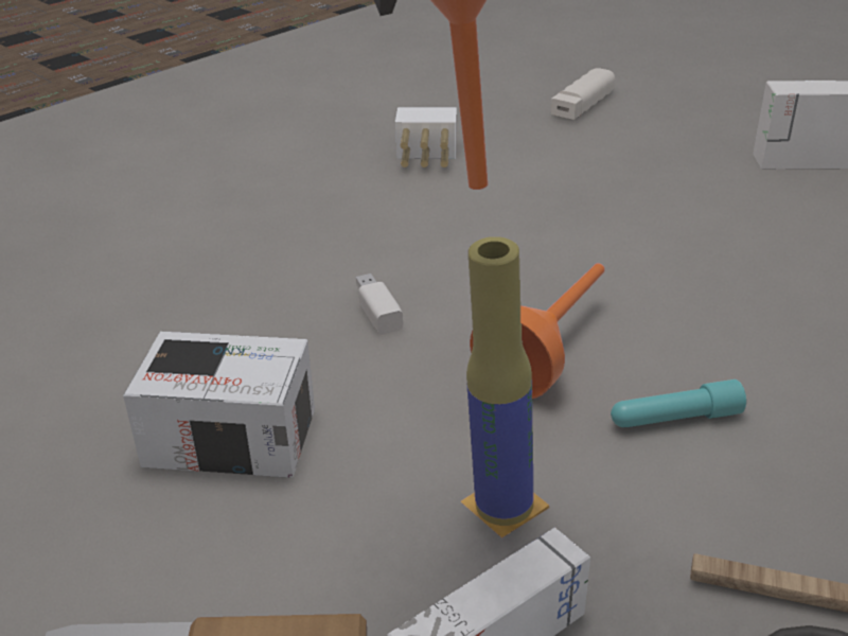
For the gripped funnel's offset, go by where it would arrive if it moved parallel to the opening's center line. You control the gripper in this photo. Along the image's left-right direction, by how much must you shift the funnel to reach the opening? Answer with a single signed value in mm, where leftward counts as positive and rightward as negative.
-3.6 mm

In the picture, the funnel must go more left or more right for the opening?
More right

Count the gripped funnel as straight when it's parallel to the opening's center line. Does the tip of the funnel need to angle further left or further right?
Further left

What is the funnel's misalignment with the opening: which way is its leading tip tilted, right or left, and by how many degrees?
Right, 2 degrees
